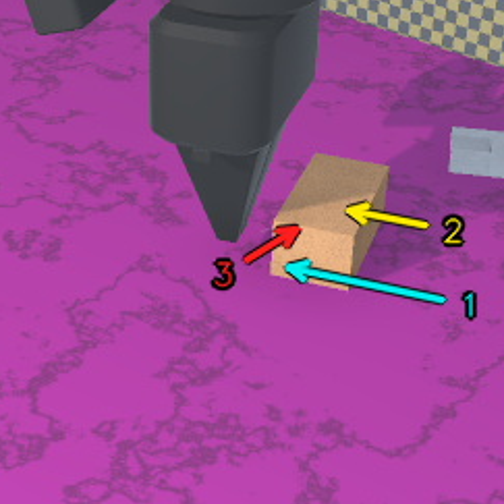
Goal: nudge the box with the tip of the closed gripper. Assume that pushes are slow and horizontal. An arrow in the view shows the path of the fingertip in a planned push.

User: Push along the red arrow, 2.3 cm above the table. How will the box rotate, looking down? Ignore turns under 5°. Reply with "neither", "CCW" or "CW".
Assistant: neither
